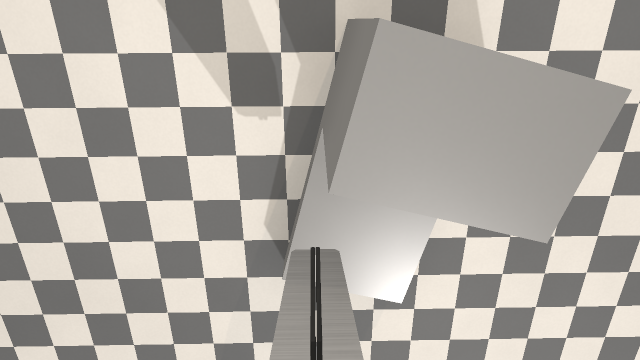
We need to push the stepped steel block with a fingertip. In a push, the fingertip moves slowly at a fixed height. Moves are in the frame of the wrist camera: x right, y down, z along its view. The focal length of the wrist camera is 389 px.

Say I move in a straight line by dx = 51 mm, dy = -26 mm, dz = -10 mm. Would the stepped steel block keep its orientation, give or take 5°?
No.
